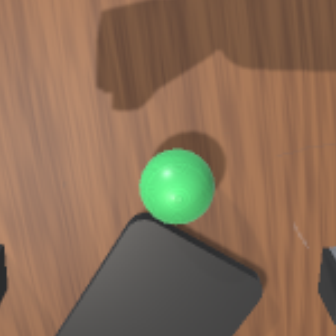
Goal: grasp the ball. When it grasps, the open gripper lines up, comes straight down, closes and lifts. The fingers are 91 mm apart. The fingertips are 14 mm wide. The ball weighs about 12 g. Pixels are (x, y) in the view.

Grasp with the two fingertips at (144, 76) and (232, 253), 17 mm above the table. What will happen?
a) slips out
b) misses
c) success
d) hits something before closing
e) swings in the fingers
c
